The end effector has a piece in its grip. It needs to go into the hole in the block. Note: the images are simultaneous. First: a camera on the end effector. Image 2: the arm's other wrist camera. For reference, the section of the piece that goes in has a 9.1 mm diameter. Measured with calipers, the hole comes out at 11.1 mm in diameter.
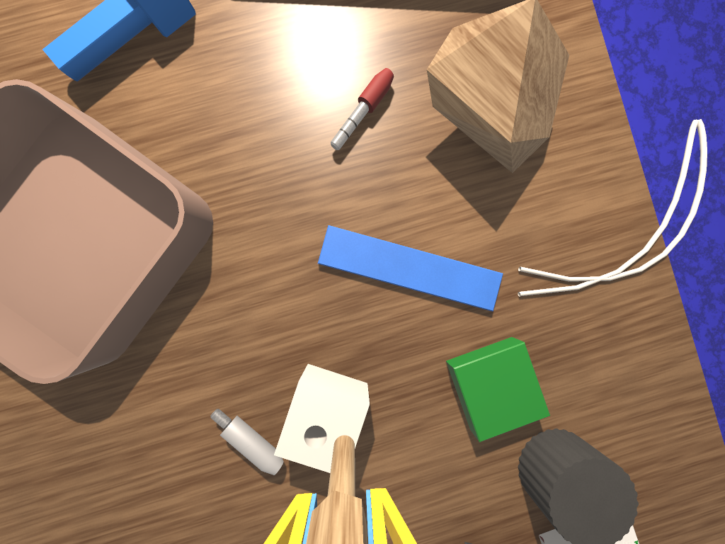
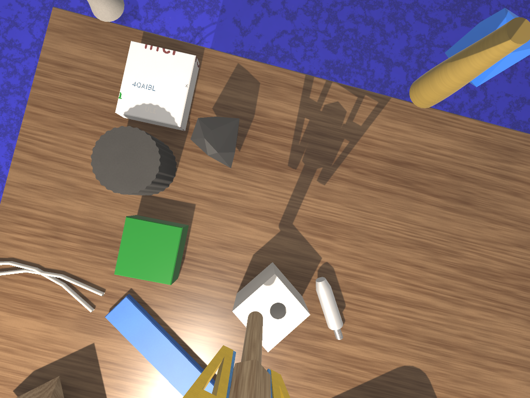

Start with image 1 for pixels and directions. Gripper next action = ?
Swing the piece's rear end 3 deg away from the viewer, pivoting on its tip. Move the piece 14 mm to the left and 7 mm away from the viewer. Then slide it straight in.
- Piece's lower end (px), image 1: [344, 446]
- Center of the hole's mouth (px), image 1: [315, 436]
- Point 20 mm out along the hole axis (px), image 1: [308, 465]
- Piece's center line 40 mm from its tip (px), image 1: [339, 526]
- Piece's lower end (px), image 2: [255, 318]
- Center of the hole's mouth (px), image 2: [278, 310]
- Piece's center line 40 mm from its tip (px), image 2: [249, 383]
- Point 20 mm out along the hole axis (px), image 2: [281, 330]
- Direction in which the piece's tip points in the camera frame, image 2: [0.01, -0.04, 1.00]
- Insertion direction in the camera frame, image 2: [-0.02, 0.01, 1.00]
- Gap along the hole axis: 15 mm
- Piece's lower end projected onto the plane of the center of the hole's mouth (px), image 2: [255, 305]
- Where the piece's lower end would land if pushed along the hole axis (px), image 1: [345, 427]

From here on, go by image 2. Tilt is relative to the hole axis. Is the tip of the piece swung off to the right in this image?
Yes.
